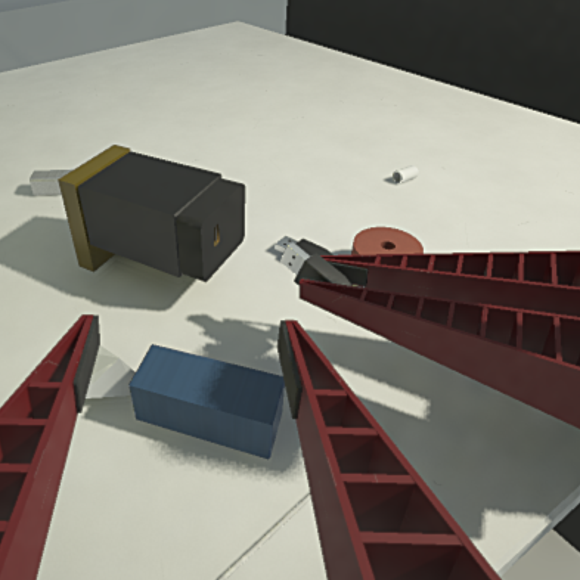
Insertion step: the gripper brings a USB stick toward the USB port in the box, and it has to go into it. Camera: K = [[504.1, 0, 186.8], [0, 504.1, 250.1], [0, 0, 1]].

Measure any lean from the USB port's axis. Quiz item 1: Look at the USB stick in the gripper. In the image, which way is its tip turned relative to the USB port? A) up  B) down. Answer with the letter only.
A
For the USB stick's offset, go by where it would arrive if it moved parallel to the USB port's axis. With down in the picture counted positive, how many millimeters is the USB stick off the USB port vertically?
-2.5 mm
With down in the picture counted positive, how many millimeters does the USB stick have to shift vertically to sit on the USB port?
2.5 mm
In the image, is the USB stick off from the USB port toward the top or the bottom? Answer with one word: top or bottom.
top
